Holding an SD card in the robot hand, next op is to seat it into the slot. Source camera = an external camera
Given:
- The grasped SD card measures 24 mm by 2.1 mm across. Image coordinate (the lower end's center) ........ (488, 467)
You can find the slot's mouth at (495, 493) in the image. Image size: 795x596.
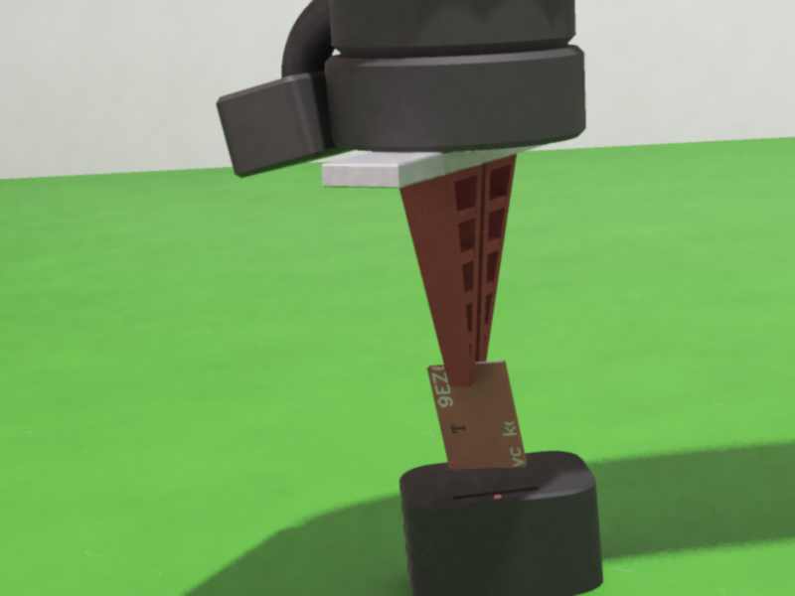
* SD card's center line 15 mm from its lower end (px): (477, 419)
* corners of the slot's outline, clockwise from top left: (452, 496), (537, 486), (539, 489), (453, 499)
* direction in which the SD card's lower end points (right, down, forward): [0.21, 0.95, 0.24]
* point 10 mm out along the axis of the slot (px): (492, 459)
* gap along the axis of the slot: 0.71 cm
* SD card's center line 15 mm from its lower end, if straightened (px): (483, 417)
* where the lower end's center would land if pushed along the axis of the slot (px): (490, 491)

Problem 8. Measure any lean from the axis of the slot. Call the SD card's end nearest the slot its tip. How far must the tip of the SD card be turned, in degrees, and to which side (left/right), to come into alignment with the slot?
6.7 degrees, left

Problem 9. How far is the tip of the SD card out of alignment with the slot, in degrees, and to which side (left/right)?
6.7 degrees, right

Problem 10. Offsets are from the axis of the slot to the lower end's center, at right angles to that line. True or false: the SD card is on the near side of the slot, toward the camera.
False

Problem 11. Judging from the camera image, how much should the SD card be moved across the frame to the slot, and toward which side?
1.5 mm toward the right

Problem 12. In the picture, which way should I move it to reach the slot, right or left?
right

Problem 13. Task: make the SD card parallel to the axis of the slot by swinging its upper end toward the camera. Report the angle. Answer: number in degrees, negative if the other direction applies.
-2.9

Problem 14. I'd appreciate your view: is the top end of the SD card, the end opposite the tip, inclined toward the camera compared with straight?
Yes

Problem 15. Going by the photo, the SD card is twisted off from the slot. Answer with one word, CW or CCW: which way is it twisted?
CW
